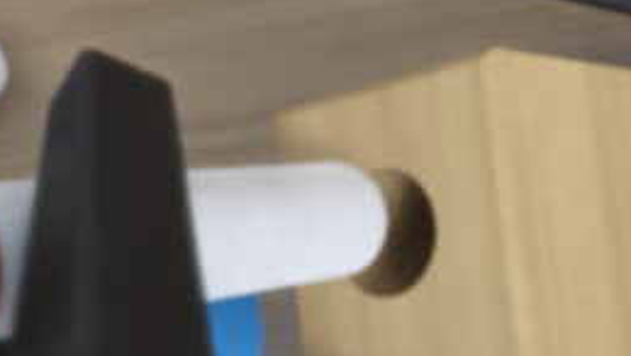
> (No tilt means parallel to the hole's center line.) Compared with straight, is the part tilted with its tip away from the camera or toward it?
It's tilted with its tip away from the camera.

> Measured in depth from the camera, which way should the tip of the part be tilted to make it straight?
Toward the camera

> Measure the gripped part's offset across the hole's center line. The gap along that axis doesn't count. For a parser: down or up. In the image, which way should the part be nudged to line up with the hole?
down

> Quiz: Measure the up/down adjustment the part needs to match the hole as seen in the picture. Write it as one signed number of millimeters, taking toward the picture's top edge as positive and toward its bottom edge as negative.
-1.1 mm

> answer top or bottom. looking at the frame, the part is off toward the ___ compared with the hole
top

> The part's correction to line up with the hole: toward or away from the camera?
Toward

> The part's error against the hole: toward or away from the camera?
Away

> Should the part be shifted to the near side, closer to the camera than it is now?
Yes

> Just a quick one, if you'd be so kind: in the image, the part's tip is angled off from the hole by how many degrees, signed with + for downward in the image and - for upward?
-4°
